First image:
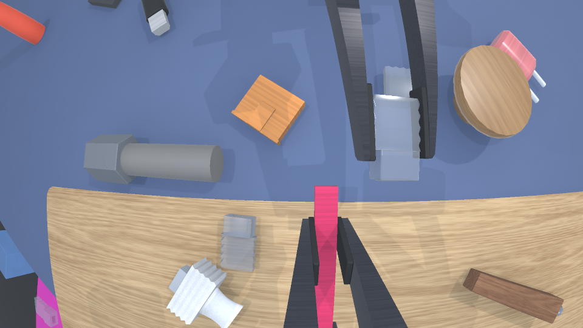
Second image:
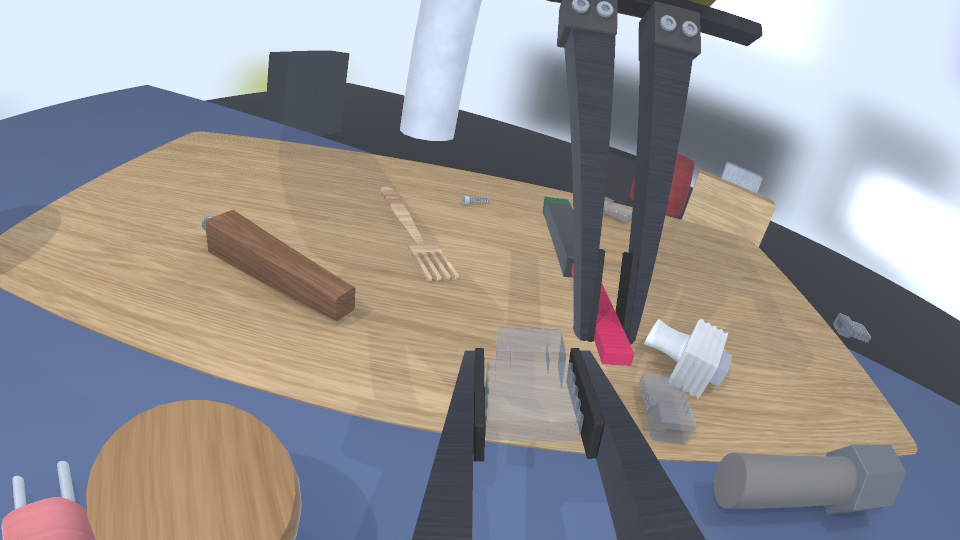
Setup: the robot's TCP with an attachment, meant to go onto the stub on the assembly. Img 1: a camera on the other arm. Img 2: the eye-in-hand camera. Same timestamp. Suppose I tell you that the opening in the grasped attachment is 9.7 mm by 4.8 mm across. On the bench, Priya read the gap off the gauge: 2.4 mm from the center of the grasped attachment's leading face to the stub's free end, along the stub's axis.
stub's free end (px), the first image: x=326, y=185
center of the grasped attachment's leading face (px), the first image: x=393, y=179
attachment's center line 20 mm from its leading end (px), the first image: x=394, y=129
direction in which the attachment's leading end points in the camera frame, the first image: [-0.02, 1.00, 0.02]
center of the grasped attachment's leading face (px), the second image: x=528, y=347
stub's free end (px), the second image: x=618, y=359
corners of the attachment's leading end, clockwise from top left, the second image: x=497, y=326, x=562, y=328, x=557, y=366, x=495, y=364
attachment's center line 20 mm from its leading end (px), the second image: x=531, y=393
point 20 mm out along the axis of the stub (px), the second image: x=635, y=404
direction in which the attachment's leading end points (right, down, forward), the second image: [0.05, -0.39, 0.92]
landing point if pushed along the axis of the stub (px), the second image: x=527, y=342
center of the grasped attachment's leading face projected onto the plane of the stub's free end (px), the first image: x=393, y=185
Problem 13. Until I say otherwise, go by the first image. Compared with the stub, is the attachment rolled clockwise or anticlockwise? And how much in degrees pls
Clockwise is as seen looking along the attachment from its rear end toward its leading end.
4.7 degrees anticlockwise
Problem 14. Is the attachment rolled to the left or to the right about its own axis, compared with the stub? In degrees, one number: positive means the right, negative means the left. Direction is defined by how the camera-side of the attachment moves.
4.7
